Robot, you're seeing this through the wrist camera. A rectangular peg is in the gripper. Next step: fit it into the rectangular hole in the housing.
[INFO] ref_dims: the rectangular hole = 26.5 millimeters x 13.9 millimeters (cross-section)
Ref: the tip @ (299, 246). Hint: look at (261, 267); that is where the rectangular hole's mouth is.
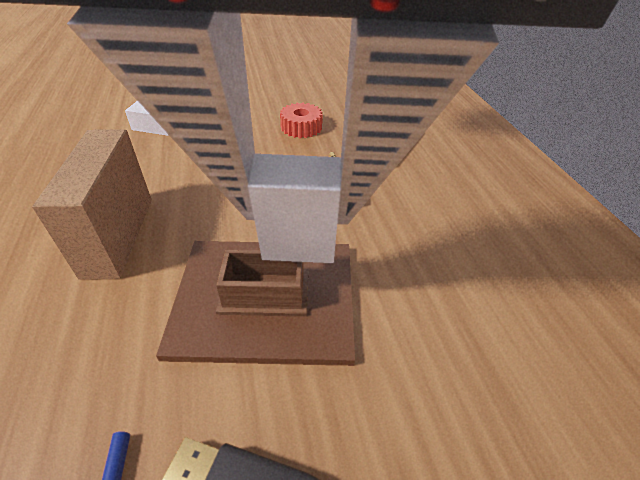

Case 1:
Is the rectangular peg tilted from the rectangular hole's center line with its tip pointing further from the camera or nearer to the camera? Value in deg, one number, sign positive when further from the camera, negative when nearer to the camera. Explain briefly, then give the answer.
If it were straight, the rectangular peg would be seen about 44° from end-on
It's seen about 34° from end-on
Its upper end leans 44 - 34 = 10° nearer to the camera, so its tip points further from the camera
Final answer: 10
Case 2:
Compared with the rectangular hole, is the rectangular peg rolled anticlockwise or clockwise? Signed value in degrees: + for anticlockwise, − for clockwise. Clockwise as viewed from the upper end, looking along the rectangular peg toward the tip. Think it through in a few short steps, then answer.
Across its tip, its midline runs from (264, 244) to (334, 247)
Matched to the rectangular hole, that would run from (264, 245) to (334, 247)
So it's rolled about 1° clockwise
Final answer: -1
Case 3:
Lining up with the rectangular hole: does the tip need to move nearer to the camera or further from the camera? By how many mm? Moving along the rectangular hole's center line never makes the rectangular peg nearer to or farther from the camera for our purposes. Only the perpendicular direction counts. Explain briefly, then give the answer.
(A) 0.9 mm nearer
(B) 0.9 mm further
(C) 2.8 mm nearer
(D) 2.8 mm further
Tip at (299, 246), rectangular hole at (261, 267)
Gap along the axis ≈ 6.7 mm
Pushed straight in, it lands at (299, 258)
Its miss has a component of 5.5 px further from the camera
Scale that way ≈ 1.97 px/mm
Offset = 5.5 / 1.97 = 2.8 mm
Final answer: C
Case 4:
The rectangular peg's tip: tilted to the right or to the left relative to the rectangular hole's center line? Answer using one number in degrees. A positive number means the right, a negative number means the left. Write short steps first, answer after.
Tip at (299, 246)
30 mm back along its center line: (296, 192)
If it were straight, that would be at (297, 180)
The difference has a component of 2.1 px to the left
At about 3.19 px/mm, that's 2.1 / 3.19 = 0.7 mm
Its upper end leans asin(0.7 / 30) = 1° that way, so its tip points to the right
Final answer: 1
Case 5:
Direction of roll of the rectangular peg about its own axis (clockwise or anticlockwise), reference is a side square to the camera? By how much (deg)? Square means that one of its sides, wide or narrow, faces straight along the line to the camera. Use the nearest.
clockwise, 6°
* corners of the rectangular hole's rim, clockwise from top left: (229, 252), (297, 254), (295, 282), (222, 280)
